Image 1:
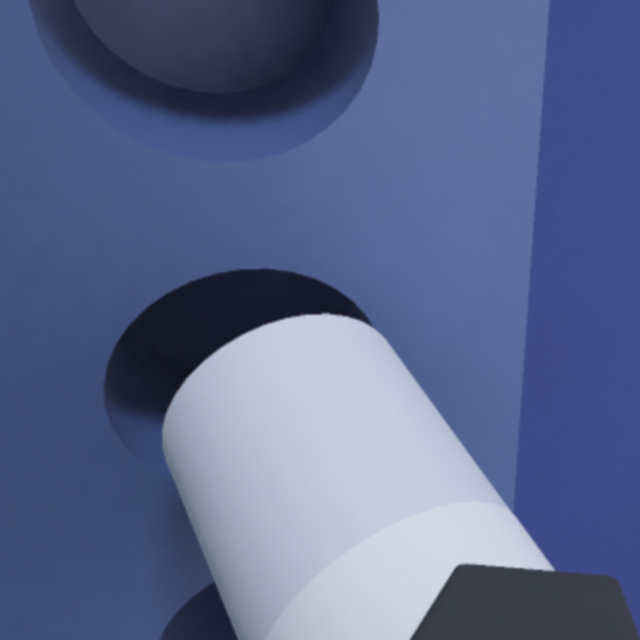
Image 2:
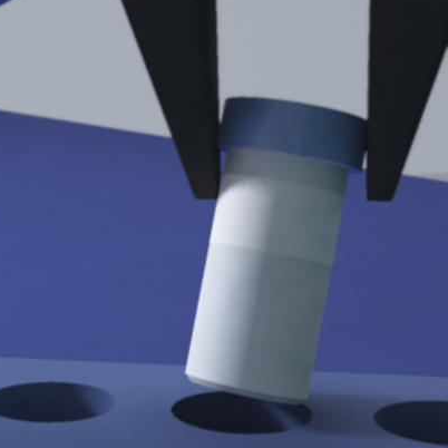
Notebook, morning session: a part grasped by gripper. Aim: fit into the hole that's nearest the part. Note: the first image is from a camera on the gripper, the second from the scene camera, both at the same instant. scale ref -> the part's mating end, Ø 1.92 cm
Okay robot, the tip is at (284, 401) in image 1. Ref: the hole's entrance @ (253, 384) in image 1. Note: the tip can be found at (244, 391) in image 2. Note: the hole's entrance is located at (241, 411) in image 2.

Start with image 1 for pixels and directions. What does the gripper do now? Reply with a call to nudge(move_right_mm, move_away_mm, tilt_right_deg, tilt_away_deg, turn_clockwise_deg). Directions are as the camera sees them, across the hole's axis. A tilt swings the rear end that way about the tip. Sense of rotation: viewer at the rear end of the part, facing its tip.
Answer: nudge(-2.2, -0.6, -12, -11, 0)
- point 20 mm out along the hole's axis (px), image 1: (278, 546)
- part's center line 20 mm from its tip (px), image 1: (387, 583)
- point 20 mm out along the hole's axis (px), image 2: (241, 287)
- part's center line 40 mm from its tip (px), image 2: (290, 146)
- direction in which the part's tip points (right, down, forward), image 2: [-0.20, 0.98, -0.05]
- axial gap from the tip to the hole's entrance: 2.6 mm
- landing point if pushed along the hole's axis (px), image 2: (244, 407)
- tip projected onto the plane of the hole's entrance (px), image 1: (281, 384)
